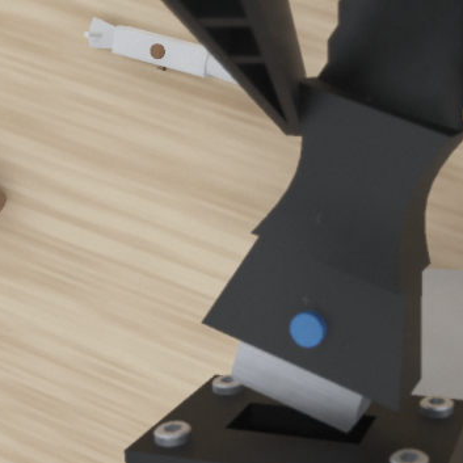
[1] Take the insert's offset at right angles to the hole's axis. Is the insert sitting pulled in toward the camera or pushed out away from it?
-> Pushed out away from the camera, 1.0 mm.
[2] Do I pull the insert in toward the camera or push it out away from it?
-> Pull it in toward the camera, 1.0 mm.
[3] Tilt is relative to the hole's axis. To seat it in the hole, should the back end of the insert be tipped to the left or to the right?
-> left
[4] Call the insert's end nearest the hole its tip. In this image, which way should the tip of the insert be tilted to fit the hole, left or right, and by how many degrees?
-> Right, 17 degrees
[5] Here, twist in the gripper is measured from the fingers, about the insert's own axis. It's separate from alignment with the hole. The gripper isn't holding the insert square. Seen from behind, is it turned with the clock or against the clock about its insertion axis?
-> It's turned with the clock.
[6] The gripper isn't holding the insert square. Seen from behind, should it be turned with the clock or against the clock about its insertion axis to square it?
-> It should be turned against the clock.
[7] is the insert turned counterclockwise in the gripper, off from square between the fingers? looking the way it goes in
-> no
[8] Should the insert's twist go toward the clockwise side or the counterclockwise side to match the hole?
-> counterclockwise
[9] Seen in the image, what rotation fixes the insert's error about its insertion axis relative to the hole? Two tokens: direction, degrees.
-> anticlockwise 3
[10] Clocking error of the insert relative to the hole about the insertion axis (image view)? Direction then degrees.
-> CW 3 deg
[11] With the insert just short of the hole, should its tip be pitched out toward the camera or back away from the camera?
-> Out toward the camera
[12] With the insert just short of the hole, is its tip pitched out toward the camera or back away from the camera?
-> Back away from the camera
